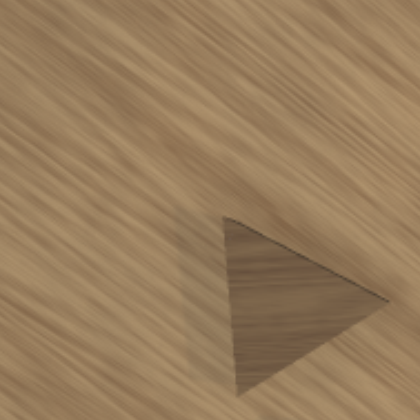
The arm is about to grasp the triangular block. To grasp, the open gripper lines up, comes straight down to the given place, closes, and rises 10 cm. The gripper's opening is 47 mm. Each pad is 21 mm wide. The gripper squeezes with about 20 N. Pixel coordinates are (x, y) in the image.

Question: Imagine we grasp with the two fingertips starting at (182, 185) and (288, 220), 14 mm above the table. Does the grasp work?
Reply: No
